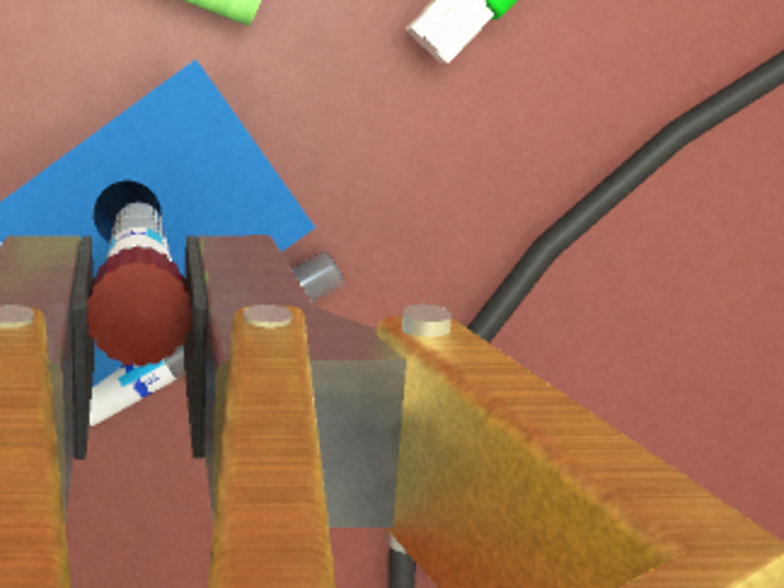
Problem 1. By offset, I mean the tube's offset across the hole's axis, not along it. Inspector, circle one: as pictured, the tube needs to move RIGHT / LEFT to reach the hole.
Left
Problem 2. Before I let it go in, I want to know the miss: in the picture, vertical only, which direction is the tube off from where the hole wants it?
Down
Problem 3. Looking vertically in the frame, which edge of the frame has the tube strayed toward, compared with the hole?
The bottom edge
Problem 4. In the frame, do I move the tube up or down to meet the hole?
up
